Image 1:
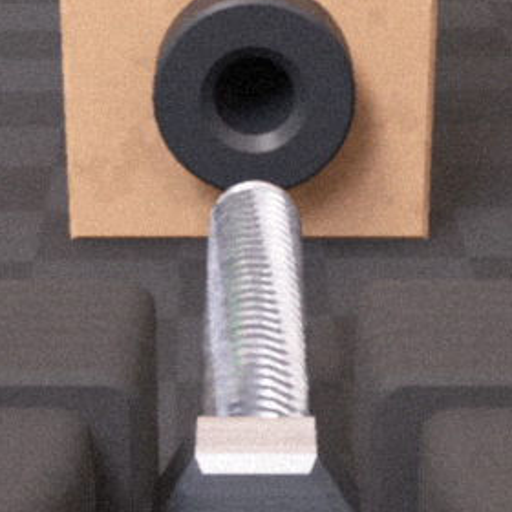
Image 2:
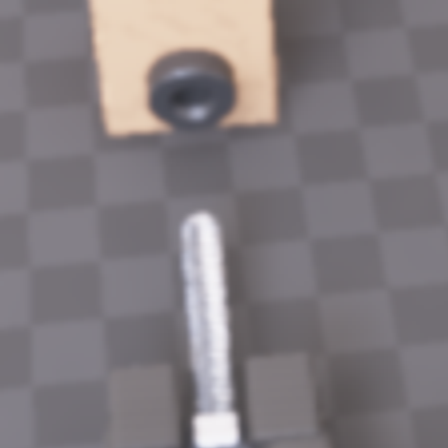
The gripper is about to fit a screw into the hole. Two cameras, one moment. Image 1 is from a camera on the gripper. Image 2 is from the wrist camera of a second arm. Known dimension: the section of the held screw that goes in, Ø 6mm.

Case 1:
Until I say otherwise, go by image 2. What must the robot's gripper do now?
It's lined up and straight, so slide it straight in.
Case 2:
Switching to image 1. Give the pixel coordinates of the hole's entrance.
(254, 100)
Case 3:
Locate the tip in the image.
(255, 223)
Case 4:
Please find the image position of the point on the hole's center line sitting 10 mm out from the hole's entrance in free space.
(254, 141)
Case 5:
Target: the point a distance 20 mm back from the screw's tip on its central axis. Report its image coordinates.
(255, 349)
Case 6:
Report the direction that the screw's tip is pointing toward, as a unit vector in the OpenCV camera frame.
[0.00, -0.46, 0.89]
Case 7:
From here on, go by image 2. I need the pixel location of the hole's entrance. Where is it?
(192, 102)
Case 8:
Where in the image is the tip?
(201, 226)
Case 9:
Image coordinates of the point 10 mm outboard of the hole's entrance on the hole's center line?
(195, 147)
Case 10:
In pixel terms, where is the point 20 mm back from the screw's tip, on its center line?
(209, 330)
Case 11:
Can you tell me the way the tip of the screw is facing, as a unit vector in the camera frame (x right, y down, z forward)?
[-0.12, -0.73, 0.68]
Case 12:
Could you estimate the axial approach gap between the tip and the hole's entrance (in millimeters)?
26.5
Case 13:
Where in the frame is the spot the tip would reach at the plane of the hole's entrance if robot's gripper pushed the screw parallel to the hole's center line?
(192, 102)
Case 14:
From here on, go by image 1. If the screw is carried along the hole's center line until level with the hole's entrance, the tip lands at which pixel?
(254, 100)
